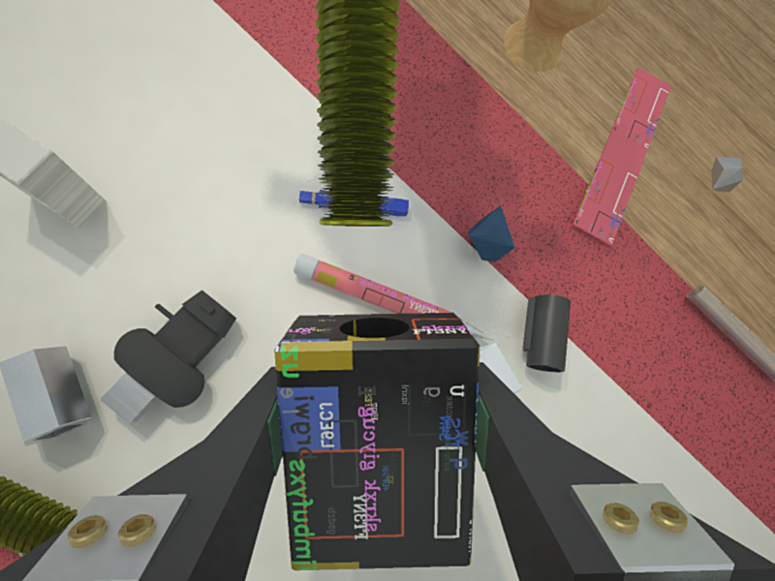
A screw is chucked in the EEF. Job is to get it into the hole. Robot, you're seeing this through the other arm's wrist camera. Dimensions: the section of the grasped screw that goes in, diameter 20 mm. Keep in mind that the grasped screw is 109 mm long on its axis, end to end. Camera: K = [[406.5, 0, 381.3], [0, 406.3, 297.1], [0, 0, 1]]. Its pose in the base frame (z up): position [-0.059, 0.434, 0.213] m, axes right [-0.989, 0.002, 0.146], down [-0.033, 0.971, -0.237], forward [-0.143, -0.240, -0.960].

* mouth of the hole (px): [374, 327]
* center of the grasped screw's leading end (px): [355, 225]
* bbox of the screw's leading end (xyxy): [320, 224, 390, 226]
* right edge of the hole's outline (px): [409, 326]
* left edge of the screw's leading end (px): [321, 224]
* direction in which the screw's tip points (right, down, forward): [-0.02, 0.98, 0.20]
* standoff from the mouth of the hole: 30.3 mm
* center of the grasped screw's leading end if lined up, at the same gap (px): [372, 223]
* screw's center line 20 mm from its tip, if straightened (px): [353, 144]
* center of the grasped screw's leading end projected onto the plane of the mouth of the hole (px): [359, 336]

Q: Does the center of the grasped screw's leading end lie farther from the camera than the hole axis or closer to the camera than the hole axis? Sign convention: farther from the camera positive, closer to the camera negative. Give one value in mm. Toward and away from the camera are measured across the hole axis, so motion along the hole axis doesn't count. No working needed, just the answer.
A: -8.2

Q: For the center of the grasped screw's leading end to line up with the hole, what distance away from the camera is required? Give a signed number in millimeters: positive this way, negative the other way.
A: 8.2

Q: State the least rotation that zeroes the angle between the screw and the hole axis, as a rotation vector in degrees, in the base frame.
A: [-1, 1, 2]

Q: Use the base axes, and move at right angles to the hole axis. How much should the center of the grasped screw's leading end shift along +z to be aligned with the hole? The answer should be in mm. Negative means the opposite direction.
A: -6.7

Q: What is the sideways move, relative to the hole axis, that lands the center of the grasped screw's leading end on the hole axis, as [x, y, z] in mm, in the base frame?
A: [-5.2, -3.8, -6.7]

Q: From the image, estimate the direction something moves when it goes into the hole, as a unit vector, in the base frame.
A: [-0.08, 0.89, -0.44]

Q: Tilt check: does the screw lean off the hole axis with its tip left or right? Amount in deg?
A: 2° left

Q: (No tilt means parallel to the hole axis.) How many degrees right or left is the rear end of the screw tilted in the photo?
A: 2° right.

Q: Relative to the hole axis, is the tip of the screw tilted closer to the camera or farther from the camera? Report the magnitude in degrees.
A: 1° closer
